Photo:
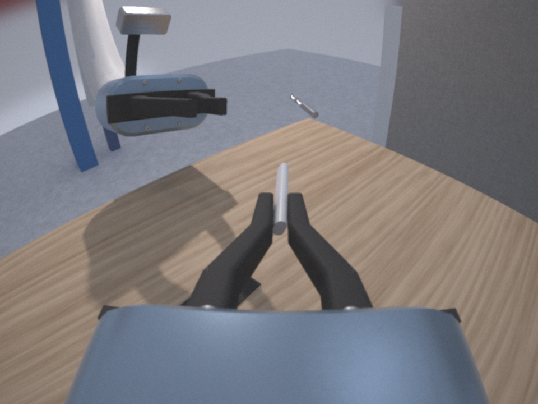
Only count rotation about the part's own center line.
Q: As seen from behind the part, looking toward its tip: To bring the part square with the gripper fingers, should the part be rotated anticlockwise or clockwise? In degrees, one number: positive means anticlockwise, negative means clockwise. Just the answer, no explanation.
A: 24

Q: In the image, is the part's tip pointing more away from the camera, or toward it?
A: away
